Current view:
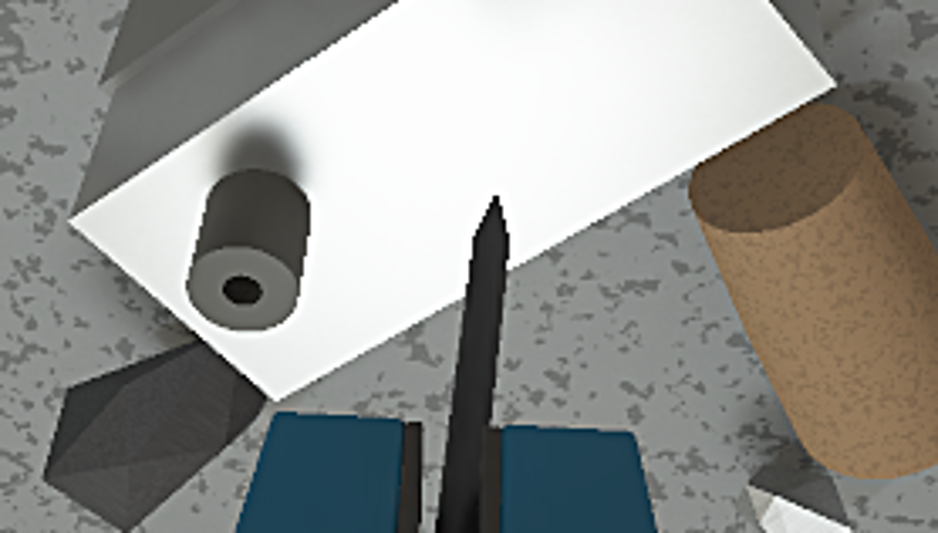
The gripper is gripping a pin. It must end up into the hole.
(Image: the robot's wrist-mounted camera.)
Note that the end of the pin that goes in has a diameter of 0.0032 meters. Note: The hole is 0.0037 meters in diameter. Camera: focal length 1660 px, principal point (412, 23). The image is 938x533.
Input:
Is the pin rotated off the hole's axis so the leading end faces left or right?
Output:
Right
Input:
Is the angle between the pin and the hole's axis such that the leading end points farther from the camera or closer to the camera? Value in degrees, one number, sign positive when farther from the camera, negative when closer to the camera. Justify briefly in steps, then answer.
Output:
Leading end at (496, 195)
30 mm back along its center line: (460, 502)
If it were straight, that would be at (491, 463)
The difference has a component of 47.6 px farther from the camera
At about 9.55 px/mm, that's 47.6 / 9.55 = 5.0 mm
Its rear end leans asin(5.0 / 30) = 10° that way, so its leading end points closer to the camera
Answer: -10
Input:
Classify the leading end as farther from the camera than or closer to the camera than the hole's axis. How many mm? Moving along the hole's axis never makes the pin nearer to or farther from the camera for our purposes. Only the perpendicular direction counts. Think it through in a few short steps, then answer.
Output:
Leading end at (496, 195), hole at (242, 290)
Gap along the axis ≈ 0.2 mm
Pushed straight in, it lands at (496, 194)
Its miss has a component of 125.8 px closer to the camera
Scale that way ≈ 8.58 px/mm
Offset = 125.8 / 8.58 = 14.7 mm
Answer: Closer, 14.7 mm
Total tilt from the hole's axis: 10°
